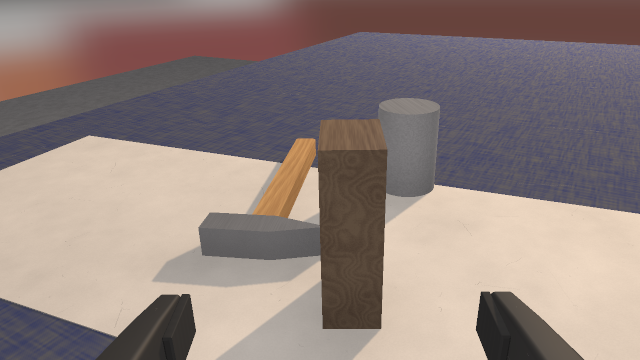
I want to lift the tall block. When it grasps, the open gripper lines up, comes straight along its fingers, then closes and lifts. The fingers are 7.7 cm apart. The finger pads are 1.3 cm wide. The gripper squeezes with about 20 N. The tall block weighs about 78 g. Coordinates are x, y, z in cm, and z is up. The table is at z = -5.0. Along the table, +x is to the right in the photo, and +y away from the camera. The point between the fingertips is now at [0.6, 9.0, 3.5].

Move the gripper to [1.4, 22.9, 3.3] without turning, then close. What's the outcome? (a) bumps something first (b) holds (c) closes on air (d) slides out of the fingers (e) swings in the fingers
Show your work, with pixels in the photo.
Open fingertips: [268, 145] and [413, 142]
Their height above the table: 8.3 cm
Way in: clear.
The fingers overlap it by 4.9 cm from their tips.
Width at the pads: 3.0 cm
Once gripped, the pads press on it head-on.
Weight: about 78 g
Center of mass: [350, 224]
The pads can hold that.
Answer: b

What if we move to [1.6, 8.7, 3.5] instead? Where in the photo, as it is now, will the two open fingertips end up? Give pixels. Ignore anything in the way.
[225, 319] and [517, 317]
